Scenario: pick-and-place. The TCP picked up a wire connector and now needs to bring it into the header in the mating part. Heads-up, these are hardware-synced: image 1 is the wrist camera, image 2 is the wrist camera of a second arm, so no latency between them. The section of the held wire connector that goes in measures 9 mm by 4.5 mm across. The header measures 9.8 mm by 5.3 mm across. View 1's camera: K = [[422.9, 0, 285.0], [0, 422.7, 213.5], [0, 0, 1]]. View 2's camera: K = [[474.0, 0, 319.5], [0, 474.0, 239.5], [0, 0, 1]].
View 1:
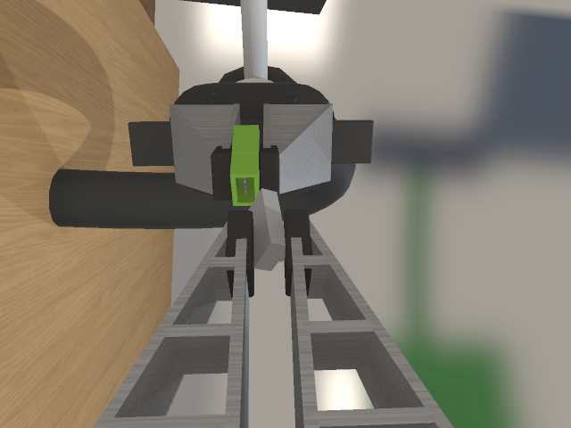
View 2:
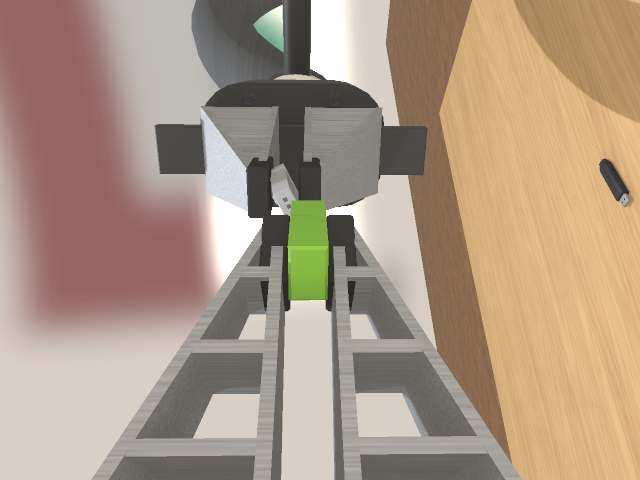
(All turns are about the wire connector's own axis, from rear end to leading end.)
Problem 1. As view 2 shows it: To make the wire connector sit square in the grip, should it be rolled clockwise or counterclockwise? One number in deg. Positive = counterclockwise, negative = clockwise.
-25.9
